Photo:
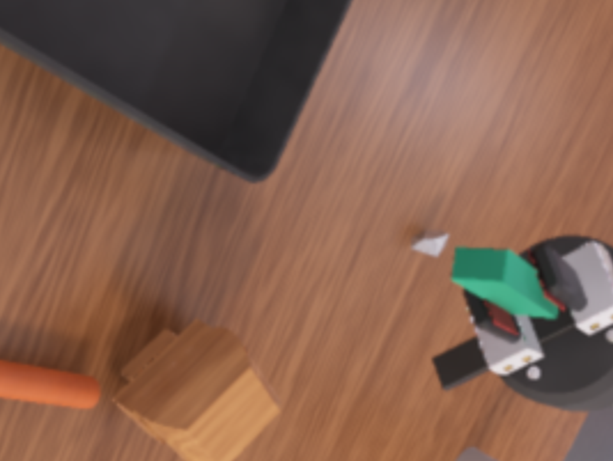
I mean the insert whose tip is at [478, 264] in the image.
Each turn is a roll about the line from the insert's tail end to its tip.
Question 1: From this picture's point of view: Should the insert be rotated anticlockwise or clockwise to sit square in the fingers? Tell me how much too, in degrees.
anticlockwise, 31°
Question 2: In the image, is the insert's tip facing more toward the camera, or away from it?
toward
